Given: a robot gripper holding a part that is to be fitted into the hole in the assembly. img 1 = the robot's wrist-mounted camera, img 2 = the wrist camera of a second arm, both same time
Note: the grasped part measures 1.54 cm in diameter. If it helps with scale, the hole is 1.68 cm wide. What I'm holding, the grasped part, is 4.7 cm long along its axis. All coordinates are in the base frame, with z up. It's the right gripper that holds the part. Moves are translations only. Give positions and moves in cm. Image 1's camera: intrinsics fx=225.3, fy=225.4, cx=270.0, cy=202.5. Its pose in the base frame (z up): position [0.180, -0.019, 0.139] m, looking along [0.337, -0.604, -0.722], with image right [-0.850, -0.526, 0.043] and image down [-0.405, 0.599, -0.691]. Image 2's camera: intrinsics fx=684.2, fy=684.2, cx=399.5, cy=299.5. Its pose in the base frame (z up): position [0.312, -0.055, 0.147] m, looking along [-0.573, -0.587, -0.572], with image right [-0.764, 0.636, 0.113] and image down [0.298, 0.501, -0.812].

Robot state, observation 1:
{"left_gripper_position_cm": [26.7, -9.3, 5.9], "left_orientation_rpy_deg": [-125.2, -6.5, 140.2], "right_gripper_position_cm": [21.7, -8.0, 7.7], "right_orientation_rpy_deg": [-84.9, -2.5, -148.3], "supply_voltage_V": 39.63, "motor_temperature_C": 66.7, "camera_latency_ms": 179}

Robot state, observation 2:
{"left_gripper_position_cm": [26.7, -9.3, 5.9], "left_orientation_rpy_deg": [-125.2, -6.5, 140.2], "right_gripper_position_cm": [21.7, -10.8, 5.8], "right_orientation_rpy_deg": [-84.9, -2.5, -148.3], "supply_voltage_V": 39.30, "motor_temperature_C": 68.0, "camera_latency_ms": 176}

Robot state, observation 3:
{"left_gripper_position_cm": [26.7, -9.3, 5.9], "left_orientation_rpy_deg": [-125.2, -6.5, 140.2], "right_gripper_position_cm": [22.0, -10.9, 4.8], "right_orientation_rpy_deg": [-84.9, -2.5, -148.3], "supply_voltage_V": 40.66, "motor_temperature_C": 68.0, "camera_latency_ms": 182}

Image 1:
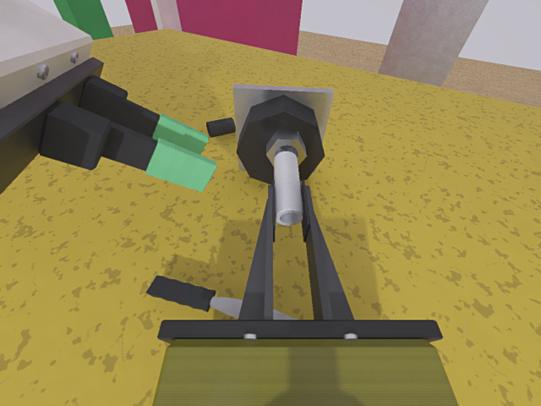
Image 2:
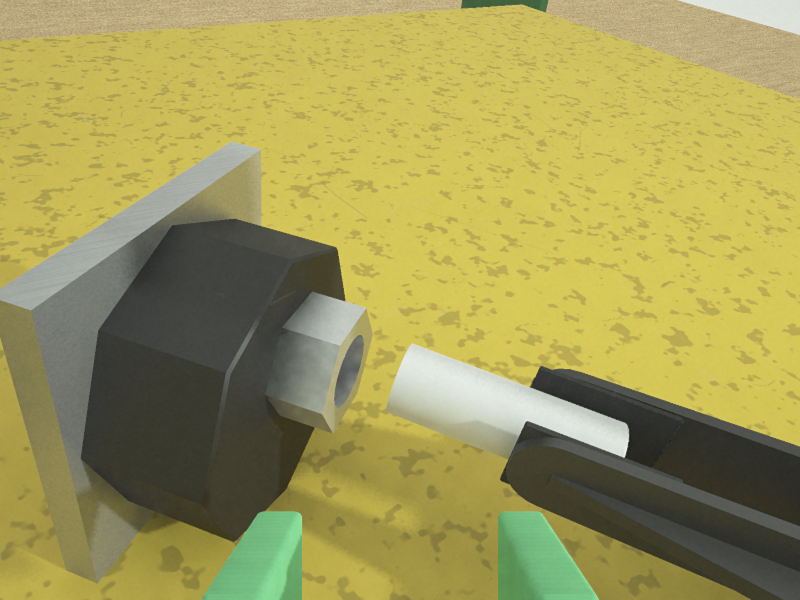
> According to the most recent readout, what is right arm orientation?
[-84.9, -2.5, -148.3]
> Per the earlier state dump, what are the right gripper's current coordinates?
[22.0, -10.9, 4.8]
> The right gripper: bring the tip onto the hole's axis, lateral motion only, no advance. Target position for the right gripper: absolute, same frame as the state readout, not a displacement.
[21.9, -11.0, 4.4]
